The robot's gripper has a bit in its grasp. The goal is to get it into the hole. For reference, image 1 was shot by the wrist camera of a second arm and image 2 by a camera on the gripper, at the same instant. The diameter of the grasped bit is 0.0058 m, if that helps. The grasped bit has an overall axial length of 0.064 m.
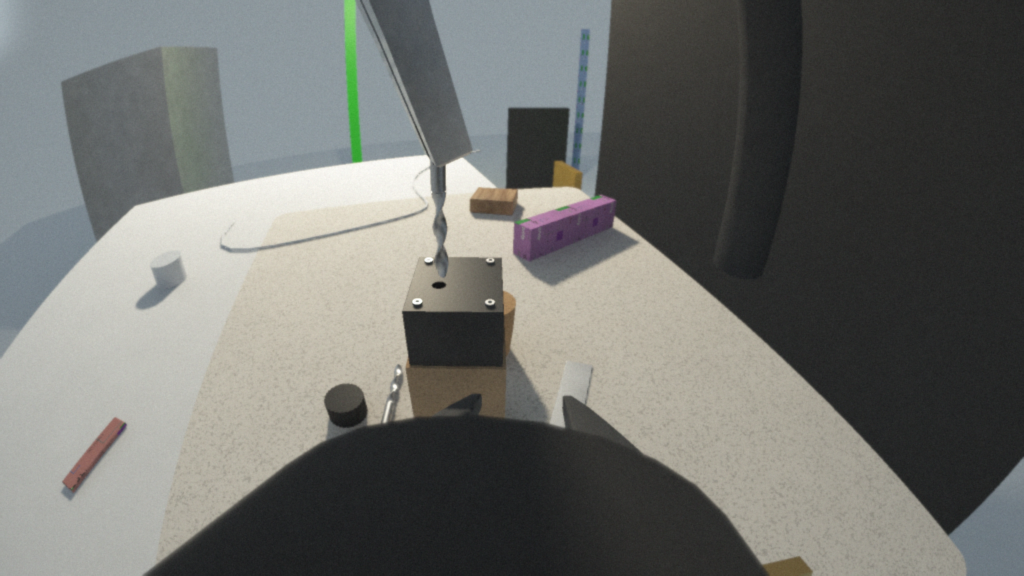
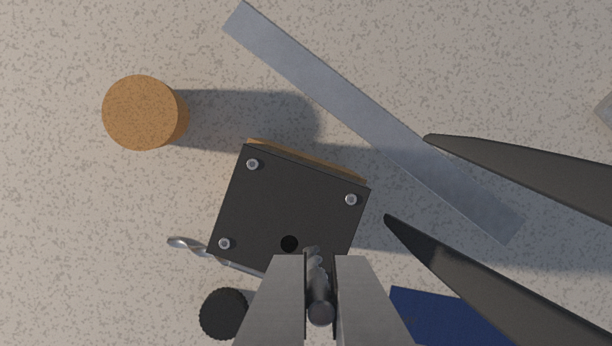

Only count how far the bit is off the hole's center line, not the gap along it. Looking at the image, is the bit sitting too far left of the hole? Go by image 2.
No
